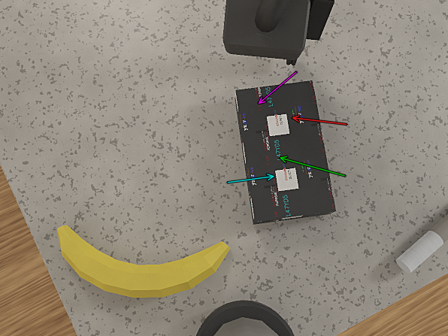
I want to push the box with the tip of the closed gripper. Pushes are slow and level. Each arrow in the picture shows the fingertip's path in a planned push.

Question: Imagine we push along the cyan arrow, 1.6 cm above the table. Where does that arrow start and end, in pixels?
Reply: From [227, 182] to [273, 176]

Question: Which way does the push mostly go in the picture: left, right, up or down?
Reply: right

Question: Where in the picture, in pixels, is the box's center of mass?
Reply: [282, 152]

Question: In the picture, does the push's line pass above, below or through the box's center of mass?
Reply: Below it

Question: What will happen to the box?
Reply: It slides, and turns counterclockwise by about 15° (seen from above).
